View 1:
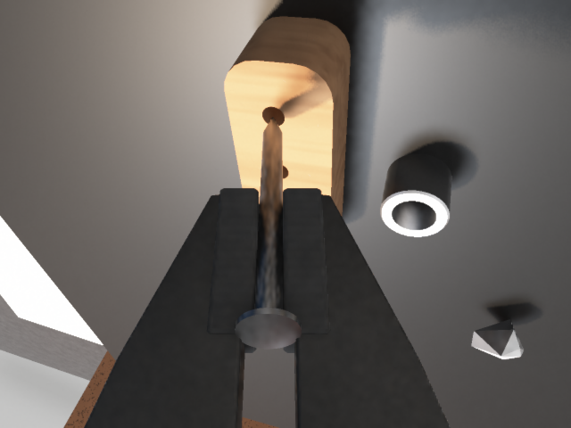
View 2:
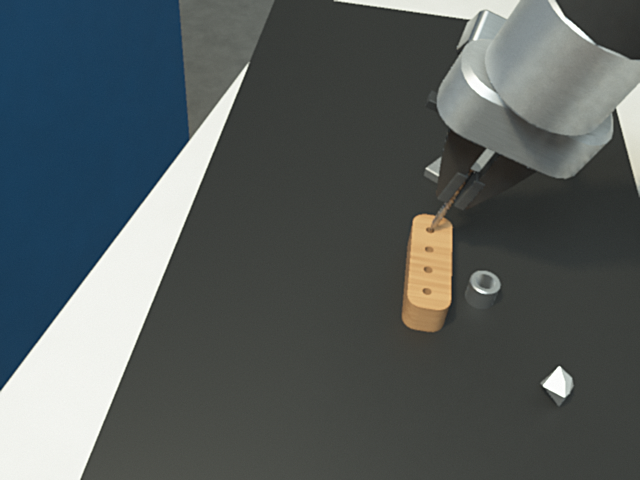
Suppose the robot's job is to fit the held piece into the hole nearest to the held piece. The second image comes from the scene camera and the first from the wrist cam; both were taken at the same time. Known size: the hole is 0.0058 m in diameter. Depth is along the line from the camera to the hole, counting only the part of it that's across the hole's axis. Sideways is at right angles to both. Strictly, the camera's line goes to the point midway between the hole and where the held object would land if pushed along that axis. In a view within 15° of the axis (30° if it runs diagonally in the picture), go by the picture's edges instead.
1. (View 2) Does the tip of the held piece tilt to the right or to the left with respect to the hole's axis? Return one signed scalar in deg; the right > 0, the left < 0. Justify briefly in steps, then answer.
Tip at (430, 230)
50 mm back along its center line: (467, 175)
If it were straight, that would be at (445, 172)
The difference has a component of 22.3 px to the right
At about 1.64 px/mm, that's 22.3 / 1.64 = 13.6 mm
Its tail end leans asin(13.6 / 50) = 16° that way, so its tip points to the left
Answer: -16
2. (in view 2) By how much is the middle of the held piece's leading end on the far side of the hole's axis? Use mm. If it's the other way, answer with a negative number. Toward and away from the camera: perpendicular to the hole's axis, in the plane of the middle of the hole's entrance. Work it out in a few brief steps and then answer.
View 2: tip at (430, 230), hole at (430, 230)
View 1: tip at (273, 118), hole at (273, 116)
Let g be the gap along the axis, d the offset away from view 2's camera, and s the offset to the right in view 2
s ≈ 0.0 mm
In view 2 it looks -0.1 mm out along the axis: 0.73 g + 0.69 d = -0.1
In view 1 it looks 0.4 mm out along the axis: 0.65 g - 0.73 d - 0.23 s = 0.4
Solving: g = 0.2 mm, d = -0.4 mm
Answer: -0.4
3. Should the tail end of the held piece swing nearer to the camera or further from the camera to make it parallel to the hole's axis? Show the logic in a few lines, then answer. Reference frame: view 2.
If it were straight, the held piece would be seen about 47° from end-on
It's seen about 54° from end-on
Its tail end leans 54 - 47 = 7° further from the camera, so its tip points nearer to the camera
Answer: Nearer
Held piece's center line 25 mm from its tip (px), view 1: (271, 185)
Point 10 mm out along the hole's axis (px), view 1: (260, 142)
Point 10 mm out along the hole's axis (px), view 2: (433, 219)
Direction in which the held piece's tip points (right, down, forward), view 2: [-0.36, 0.66, 0.65]
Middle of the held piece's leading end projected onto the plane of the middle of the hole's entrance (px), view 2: (430, 230)
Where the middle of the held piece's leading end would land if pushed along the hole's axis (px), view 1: (273, 117)
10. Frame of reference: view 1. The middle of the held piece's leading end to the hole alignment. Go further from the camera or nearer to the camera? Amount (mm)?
0.3 mm nearer
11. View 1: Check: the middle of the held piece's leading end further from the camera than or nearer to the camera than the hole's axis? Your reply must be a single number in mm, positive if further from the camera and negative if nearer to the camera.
0.3
